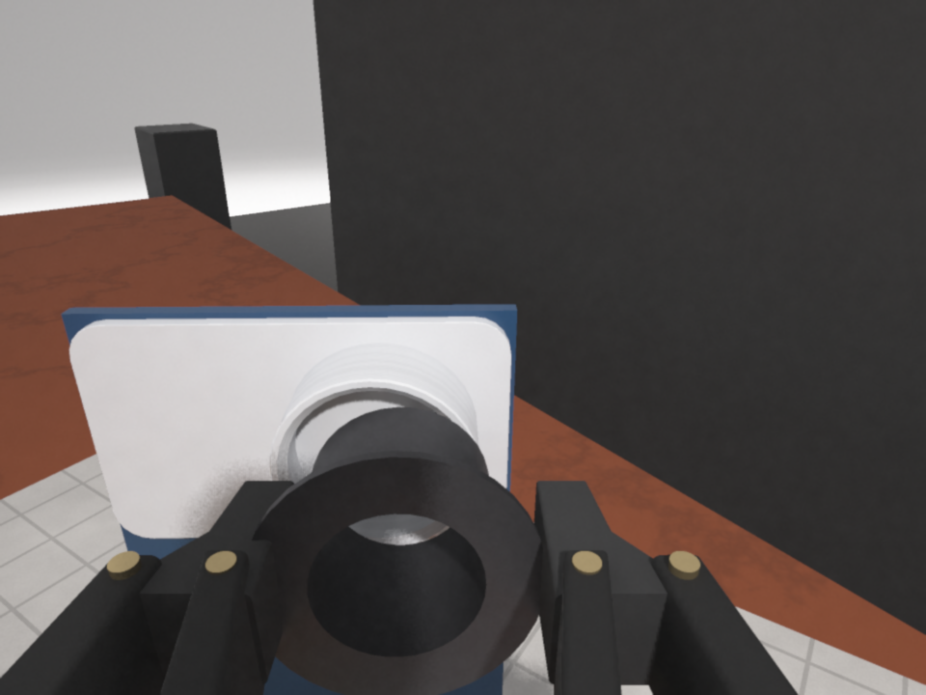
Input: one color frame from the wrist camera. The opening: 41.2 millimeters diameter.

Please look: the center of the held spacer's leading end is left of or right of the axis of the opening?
right
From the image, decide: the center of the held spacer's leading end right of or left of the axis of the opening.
right
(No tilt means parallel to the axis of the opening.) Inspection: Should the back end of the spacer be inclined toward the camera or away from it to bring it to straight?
The back end should be inclined 4° away from the camera.
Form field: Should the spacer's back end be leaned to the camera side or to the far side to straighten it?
The back end should be leaned 4° to the far side.
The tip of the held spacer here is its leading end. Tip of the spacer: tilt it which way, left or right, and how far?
2° to the right
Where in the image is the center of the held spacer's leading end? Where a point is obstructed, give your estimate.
(401, 486)
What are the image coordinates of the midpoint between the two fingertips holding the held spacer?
(416, 523)
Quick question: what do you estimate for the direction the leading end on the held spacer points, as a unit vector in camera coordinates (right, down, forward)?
[-0.07, -0.36, 0.93]
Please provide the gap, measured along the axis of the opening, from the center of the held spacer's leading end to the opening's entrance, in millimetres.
5.0 mm
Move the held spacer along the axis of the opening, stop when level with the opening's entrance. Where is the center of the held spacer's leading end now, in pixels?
(402, 473)
